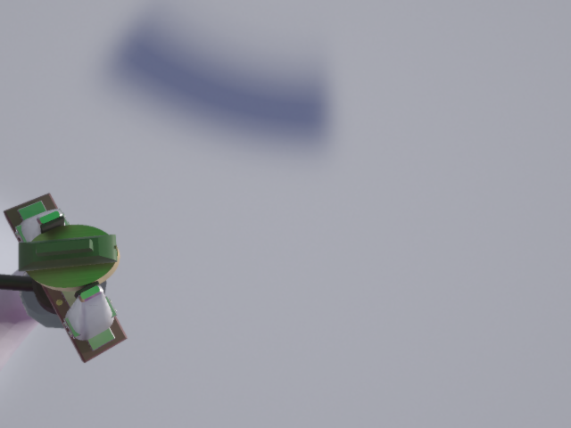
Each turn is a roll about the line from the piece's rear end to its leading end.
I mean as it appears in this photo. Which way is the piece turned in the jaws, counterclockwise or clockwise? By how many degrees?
clockwise, 23.0 degrees

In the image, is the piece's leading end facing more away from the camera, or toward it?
toward

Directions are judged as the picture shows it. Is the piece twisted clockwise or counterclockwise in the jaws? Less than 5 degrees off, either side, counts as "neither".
clockwise
